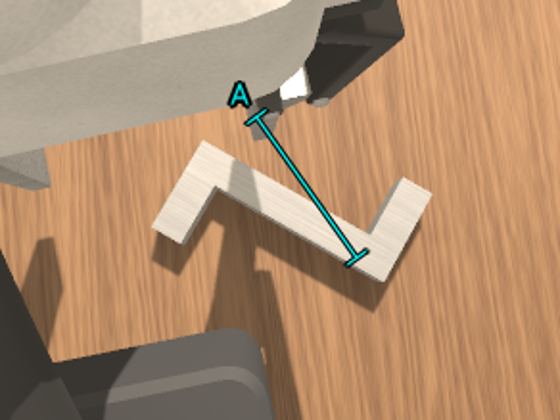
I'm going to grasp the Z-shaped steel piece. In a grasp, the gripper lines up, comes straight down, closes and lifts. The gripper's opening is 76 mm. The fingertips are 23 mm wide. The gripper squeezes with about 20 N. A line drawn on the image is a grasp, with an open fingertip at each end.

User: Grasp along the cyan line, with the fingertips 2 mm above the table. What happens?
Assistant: A finger hits the Z-shaped steel piece on the way in.
